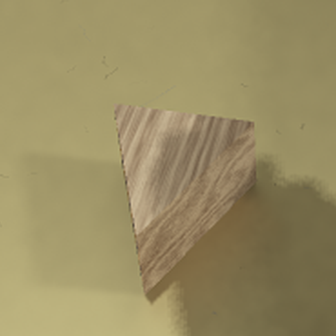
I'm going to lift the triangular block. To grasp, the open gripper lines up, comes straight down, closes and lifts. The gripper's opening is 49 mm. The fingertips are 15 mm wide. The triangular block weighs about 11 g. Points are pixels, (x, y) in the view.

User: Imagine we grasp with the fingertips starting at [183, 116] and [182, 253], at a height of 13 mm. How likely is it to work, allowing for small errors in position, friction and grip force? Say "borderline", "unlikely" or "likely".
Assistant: borderline
